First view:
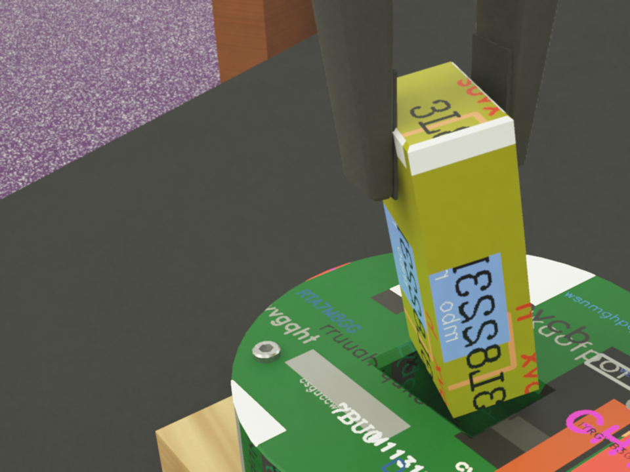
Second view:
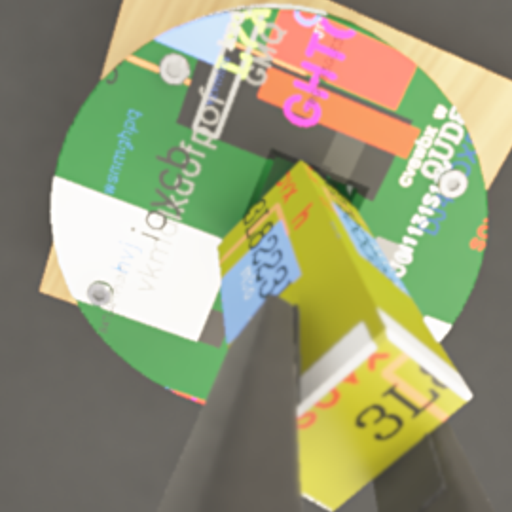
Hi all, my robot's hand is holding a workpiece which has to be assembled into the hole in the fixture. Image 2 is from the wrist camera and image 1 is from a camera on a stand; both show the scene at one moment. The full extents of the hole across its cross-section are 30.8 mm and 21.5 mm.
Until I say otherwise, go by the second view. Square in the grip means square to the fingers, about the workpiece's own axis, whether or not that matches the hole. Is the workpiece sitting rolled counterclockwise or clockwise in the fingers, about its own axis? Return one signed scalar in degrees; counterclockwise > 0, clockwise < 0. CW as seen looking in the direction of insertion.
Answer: -9
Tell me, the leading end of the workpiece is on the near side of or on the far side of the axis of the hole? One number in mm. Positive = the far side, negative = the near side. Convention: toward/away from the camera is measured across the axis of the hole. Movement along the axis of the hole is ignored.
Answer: -2.3
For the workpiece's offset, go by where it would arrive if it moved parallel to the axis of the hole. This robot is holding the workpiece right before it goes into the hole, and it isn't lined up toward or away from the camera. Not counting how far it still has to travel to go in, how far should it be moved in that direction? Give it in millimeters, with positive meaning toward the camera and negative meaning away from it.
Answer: -2.3 mm
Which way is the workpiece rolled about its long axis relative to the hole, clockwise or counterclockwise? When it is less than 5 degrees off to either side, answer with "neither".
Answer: clockwise
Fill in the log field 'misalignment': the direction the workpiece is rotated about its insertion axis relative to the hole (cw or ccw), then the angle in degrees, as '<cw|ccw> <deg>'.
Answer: cw 22
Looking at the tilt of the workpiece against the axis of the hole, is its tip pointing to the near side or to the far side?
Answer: near side
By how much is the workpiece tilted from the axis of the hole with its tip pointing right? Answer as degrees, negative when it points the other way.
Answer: -10
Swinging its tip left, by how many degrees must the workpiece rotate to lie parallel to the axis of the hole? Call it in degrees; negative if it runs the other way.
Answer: -10
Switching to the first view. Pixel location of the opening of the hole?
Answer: (458, 375)
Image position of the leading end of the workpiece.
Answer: (471, 364)
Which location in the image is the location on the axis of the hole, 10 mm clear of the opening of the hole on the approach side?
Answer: (459, 338)
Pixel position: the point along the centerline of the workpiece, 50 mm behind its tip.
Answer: (443, 176)
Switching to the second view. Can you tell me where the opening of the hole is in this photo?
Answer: (292, 231)
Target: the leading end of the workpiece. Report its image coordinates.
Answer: (286, 226)
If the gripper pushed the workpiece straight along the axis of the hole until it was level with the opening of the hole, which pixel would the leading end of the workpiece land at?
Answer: (286, 222)
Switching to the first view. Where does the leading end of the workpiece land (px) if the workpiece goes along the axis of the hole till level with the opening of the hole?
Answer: (470, 374)
